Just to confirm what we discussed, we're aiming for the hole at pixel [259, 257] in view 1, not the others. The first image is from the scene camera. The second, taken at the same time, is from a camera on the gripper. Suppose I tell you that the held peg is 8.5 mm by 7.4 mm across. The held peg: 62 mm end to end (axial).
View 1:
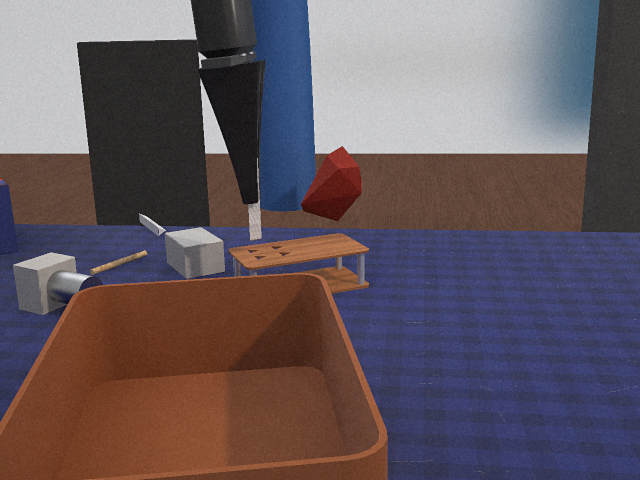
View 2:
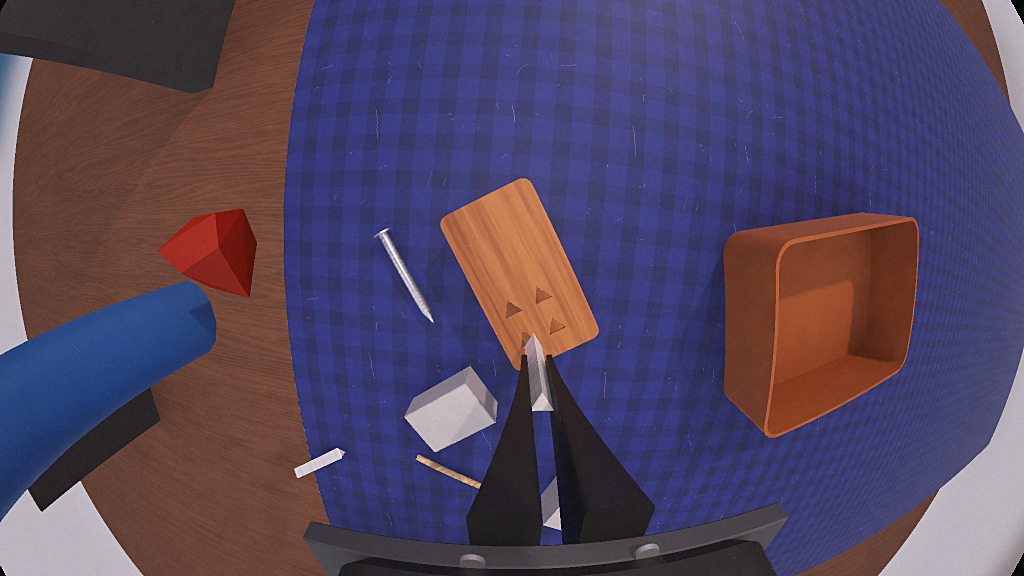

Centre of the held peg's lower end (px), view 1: (254, 239)
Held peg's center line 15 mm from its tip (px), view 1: (253, 218)
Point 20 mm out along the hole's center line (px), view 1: (258, 228)
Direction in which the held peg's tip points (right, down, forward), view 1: [0.02, 0.96, 0.28]
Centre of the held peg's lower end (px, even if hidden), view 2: (533, 341)
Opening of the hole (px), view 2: (555, 326)
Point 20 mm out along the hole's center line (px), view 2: (560, 339)
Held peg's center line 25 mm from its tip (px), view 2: (536, 361)
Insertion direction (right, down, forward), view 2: [0.02, -0.21, 0.98]
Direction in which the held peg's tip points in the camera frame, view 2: [0.02, -0.21, 0.98]
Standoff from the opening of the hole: 9.1 mm
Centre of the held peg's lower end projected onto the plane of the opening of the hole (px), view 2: (532, 335)
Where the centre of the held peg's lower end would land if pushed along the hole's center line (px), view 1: (255, 251)
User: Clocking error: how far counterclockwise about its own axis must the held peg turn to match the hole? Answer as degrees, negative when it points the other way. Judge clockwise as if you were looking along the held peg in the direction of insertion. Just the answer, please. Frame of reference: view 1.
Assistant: 26
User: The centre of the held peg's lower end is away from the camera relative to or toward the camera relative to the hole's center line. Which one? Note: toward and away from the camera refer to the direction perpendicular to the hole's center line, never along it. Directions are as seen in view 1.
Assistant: Away
